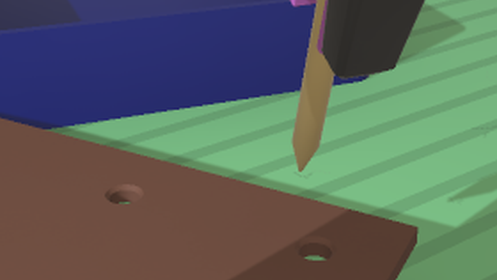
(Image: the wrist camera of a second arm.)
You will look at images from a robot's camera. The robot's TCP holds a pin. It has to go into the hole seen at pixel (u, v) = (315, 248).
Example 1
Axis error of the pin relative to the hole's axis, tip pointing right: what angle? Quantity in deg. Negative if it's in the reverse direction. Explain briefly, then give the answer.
Tip at (300, 170)
20 mm back along its center line: (316, 85)
If it were straight, that would be at (305, 61)
The difference has a component of 13.1 px right
At about 6.33 px/mm, that's 13.1 / 6.33 = 2.1 mm
Its tail end leans asin(2.1 / 20) = 6° that way, so its tip points left
So: -6

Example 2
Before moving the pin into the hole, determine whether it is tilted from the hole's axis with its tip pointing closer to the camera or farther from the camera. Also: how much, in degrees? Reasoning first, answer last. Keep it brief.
If it were straight, the pin would be seen about 61° from end-on
It's seen about 42° from end-on
Its tail end leans 61 - 42 = 19° closer to the camera, so its tip points farther from the camera
So: 19 deg farther

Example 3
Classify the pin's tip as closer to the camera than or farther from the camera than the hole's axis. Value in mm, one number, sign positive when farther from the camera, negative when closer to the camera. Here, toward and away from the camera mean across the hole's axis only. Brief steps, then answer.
Tip at (300, 170), hole at (315, 248)
Gap along the axis ≈ 6.9 mm
Pushed straight in, it lands at (298, 205)
Its miss has a component of 41.3 px farther from the camera
Scale that way ≈ 3.31 px/mm
Offset = 41.3 / 3.31 = 12.5 mm
So: 12.5
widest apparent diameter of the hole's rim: 33 px
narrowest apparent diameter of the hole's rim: 18 px
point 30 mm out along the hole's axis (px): (324, 75)
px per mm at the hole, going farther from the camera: 3.6
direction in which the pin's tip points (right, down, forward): [-0.10, 0.76, 0.65]
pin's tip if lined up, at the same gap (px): (317, 210)
